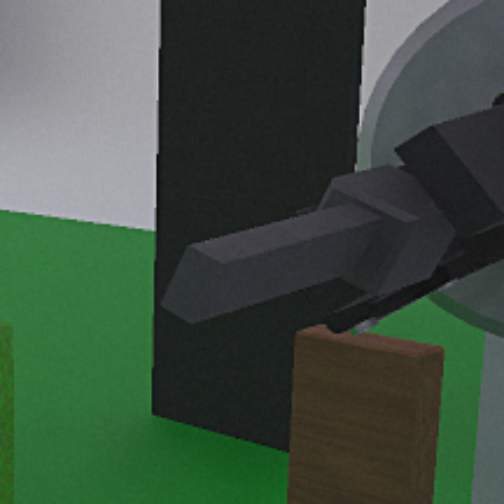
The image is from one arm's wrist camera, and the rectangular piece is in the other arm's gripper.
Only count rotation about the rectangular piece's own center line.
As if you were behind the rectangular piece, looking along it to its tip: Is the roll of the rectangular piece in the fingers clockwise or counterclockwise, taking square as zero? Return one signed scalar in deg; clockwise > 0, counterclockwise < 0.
29
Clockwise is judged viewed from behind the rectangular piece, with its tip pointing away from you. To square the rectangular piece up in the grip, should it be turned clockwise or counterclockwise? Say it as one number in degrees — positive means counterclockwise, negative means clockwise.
29
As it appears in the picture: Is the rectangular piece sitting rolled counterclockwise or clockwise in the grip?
Counterclockwise
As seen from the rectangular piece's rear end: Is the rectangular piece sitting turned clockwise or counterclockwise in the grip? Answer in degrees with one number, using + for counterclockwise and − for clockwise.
-29
